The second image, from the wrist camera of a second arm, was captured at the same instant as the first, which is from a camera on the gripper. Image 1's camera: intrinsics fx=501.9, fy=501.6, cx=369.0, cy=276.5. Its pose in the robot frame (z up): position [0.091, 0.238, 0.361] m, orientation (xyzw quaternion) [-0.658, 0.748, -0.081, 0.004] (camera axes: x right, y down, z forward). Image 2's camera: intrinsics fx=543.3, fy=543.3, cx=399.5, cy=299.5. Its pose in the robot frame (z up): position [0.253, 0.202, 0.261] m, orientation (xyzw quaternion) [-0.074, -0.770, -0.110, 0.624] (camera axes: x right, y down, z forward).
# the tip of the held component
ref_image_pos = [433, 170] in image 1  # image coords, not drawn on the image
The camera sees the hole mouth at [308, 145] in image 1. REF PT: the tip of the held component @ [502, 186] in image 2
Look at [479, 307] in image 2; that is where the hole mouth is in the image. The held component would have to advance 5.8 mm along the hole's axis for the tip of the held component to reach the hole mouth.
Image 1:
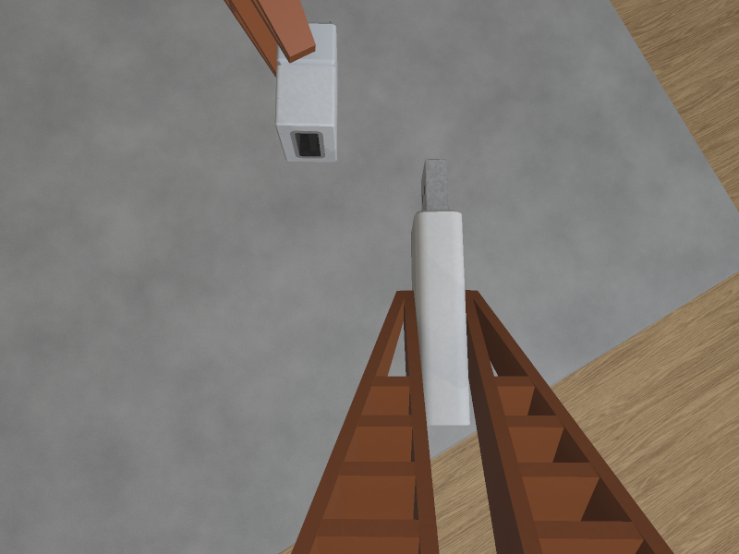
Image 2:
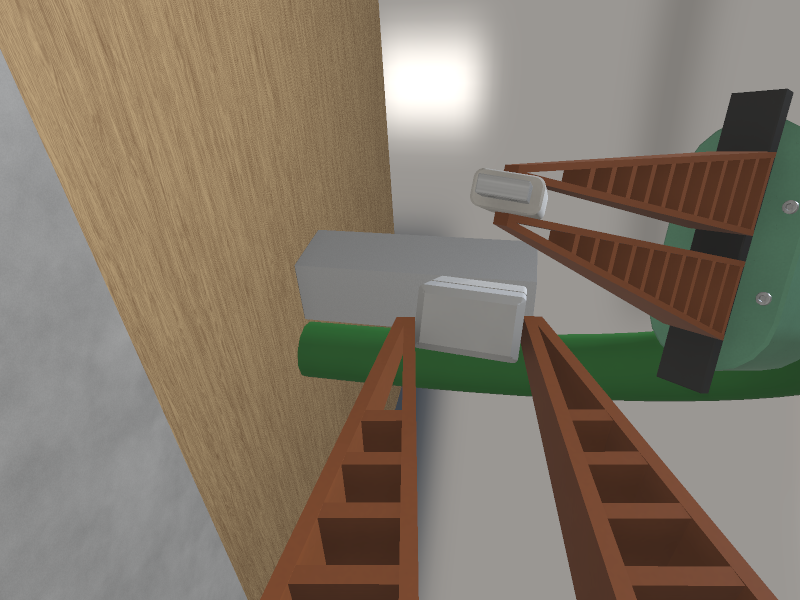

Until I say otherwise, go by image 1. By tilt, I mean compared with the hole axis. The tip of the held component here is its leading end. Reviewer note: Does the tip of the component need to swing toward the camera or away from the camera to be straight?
The tip needs to swing 3° toward the camera.
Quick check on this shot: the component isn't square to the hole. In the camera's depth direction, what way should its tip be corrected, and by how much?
Toward the camera, 3°
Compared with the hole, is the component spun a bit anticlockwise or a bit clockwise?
anticlockwise
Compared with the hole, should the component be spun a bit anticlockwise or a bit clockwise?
clockwise
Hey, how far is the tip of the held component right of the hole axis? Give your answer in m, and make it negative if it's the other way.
0.0274
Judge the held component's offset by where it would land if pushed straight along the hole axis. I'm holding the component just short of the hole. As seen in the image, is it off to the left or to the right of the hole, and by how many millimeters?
To the right, 27.4 mm
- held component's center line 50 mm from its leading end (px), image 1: [440, 405]
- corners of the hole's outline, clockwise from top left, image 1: [294, 132], [318, 133], [321, 156], [299, 156]
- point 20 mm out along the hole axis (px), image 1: [306, 233]
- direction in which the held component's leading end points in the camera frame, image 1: [0.00, -0.98, 0.20]
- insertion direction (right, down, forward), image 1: [0.00, -0.99, 0.16]
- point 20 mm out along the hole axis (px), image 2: [486, 297]
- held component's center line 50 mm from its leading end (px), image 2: [517, 201]
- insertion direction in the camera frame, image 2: [-0.23, 0.11, -0.97]
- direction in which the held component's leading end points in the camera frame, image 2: [-0.28, 0.11, -0.96]
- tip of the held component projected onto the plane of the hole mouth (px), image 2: [500, 184]
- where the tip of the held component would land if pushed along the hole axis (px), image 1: [432, 145]
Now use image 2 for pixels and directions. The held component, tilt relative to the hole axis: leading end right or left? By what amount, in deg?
left, 2°
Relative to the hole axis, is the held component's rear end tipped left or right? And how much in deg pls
right, 2°
